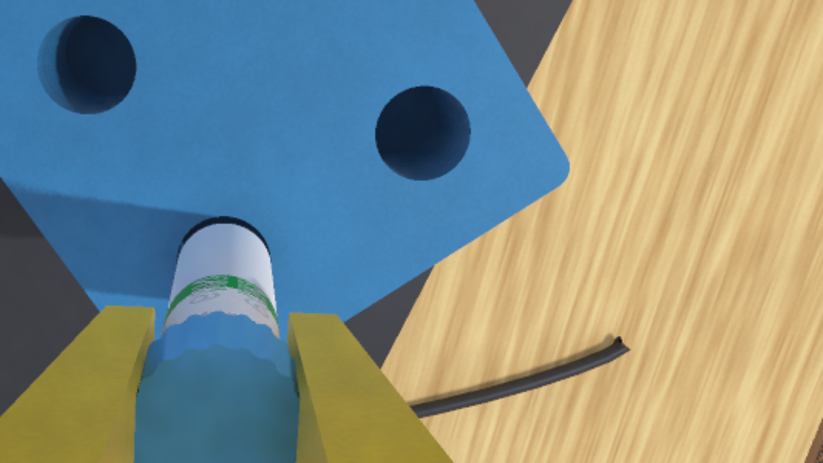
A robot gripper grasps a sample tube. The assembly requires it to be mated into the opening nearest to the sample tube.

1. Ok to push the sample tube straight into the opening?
Yes. It's lined up and straight, so slide it straight in.

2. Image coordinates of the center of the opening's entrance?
(223, 261)

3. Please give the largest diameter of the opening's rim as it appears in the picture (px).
94 px

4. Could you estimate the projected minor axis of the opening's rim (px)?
90 px

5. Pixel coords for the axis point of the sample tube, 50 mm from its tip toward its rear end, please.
(218, 391)

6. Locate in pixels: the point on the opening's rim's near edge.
(225, 216)

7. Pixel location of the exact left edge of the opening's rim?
(176, 260)

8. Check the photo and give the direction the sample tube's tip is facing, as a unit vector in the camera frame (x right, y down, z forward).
[-0.04, -0.19, 0.98]

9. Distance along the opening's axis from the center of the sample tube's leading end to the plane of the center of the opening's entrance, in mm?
3 mm

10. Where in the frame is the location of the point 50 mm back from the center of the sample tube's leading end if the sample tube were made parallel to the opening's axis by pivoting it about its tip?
(218, 391)

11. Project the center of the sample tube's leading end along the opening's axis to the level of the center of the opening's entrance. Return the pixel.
(224, 261)
